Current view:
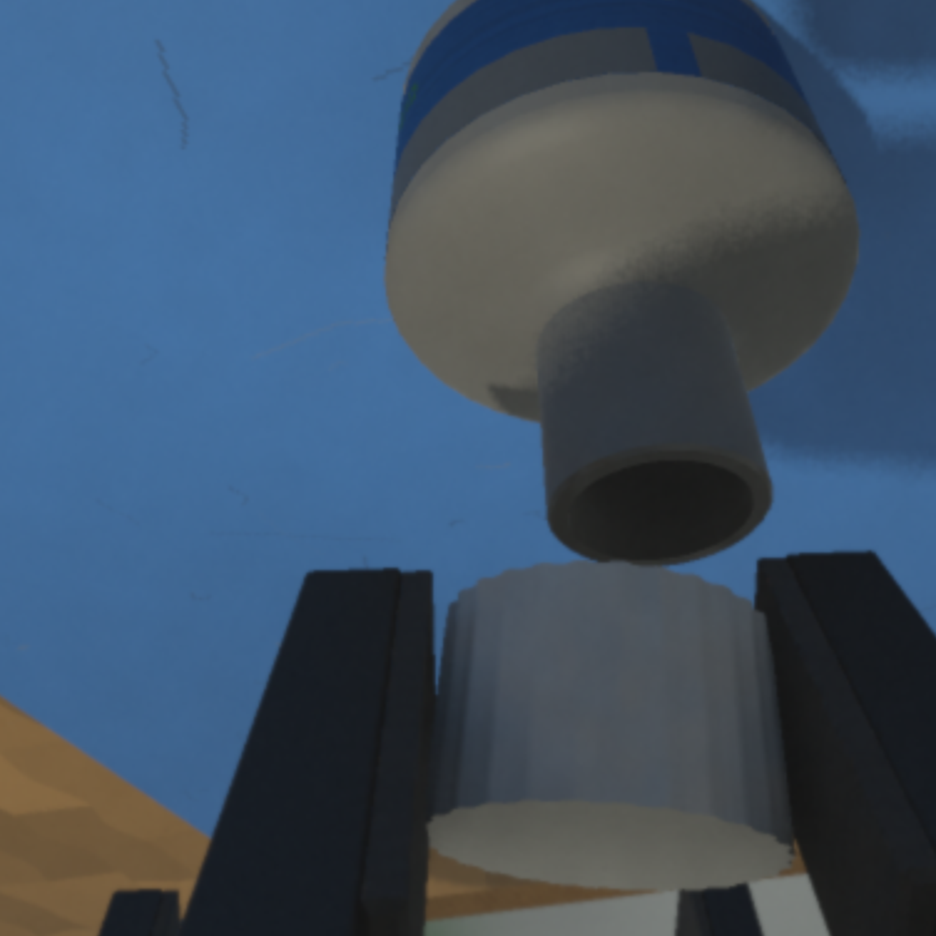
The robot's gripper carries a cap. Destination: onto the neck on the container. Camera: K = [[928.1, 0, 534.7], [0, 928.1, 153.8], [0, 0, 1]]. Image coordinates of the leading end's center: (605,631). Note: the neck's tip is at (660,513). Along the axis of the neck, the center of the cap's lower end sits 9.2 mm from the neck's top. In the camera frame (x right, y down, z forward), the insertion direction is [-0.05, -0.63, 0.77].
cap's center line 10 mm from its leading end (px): (604,775)

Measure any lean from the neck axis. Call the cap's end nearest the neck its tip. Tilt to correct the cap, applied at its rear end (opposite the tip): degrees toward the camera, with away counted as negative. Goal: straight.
3°

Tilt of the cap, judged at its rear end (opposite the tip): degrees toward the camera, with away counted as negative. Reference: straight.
-3°
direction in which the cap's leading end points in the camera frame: [0.06, -0.68, 0.73]

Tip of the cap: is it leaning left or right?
Right.

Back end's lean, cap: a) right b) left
b
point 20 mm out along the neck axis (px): (704,774)
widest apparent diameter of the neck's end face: 219 px
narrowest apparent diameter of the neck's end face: 114 px
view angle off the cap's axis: 70 deg
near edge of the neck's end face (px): (654,451)
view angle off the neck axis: 61 deg
